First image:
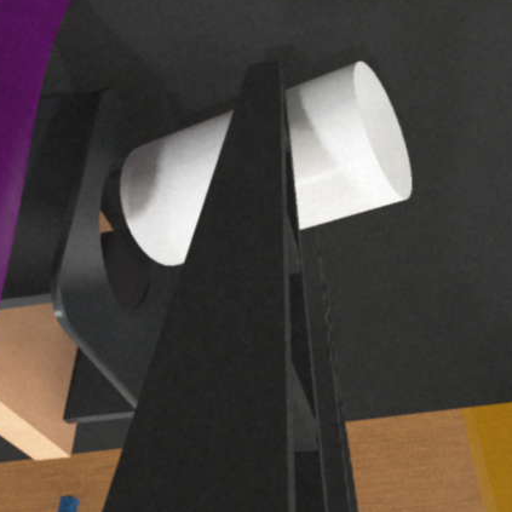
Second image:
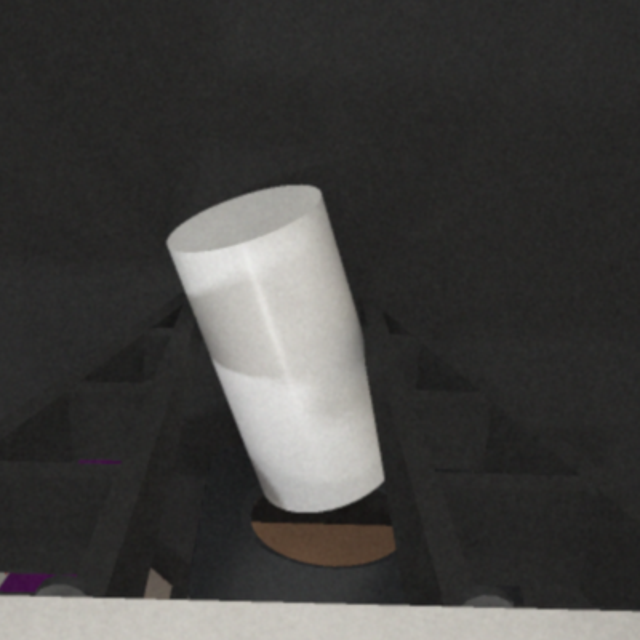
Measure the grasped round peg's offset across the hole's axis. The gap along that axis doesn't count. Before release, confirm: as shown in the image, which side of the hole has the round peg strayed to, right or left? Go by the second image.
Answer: Left
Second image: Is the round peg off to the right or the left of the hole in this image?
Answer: The left
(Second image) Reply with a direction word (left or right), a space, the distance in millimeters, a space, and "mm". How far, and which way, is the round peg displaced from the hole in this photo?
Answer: left 0.9 mm
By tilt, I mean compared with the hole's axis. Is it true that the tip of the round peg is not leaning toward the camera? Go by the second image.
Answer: Yes
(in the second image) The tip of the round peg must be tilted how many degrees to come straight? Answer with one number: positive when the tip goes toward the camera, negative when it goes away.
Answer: +6°
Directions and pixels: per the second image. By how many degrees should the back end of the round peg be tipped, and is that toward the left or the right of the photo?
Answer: 18°, toward the right.
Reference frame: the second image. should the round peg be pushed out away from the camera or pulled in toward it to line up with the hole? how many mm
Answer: pulled in toward the camera, 8.0 mm
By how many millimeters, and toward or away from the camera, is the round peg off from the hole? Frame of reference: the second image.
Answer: 8.0 mm away from the camera.
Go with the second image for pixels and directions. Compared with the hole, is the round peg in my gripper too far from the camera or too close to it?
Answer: It's too far from the camera.
